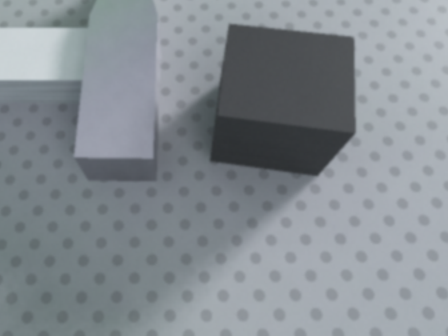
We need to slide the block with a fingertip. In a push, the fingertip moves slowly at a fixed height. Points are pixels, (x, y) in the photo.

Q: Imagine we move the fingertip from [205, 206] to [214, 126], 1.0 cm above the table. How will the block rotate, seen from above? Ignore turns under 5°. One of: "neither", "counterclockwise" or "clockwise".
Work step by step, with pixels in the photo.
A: In the photo, it goes mostly up.
The center of mass is at [275, 104]. Projected to the push's height, it's at [269, 118].
The push's line passes left of the center of mass.
Pushing up, left of the center of mass, turns it clockwise.
Answer: clockwise
